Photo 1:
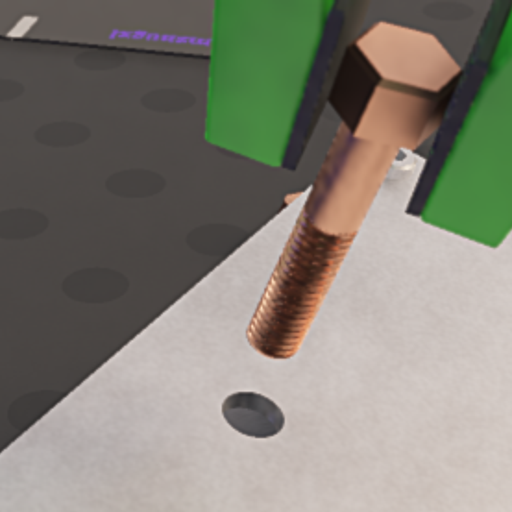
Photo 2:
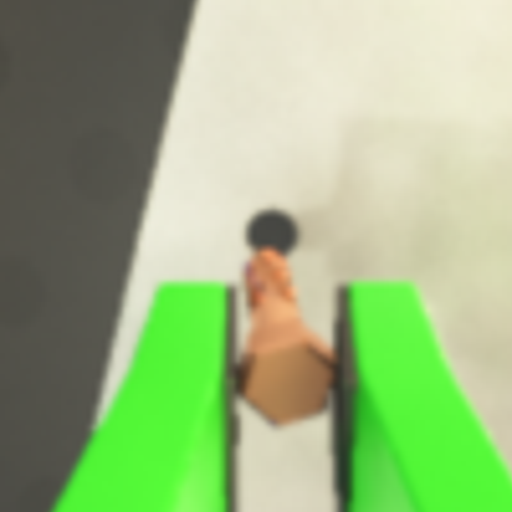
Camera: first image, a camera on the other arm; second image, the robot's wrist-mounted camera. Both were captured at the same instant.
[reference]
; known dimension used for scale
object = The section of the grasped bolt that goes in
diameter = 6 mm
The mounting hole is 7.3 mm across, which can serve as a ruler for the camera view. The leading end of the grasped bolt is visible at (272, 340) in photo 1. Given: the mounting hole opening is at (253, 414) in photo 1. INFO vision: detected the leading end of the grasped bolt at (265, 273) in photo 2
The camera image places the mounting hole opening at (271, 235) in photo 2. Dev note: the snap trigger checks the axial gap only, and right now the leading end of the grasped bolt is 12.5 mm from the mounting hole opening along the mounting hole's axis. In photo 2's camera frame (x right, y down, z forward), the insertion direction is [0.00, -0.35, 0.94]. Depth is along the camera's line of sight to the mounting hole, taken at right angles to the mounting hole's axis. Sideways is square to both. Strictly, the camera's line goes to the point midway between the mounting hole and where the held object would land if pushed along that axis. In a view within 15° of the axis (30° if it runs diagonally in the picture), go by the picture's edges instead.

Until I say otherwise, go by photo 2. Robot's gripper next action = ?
Swing the grasped bolt's tail end 3.5 deg left and 3.2 deg up in the image, pivoting on its leading end. Move the grasped bolt 0.9 mm right and 1.8 mm up in the image. Then slide it straight in.
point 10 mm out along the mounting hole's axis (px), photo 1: (278, 350)
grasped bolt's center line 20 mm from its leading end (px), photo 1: (340, 198)
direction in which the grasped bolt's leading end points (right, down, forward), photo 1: [-0.19, 0.59, 0.78]
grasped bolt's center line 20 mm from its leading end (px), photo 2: (277, 328)
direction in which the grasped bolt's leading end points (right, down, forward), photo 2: [-0.06, -0.40, 0.91]
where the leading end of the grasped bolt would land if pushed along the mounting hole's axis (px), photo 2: (264, 248)
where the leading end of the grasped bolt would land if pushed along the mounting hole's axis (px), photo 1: (240, 421)
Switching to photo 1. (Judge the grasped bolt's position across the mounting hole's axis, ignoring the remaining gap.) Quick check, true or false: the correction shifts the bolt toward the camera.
False
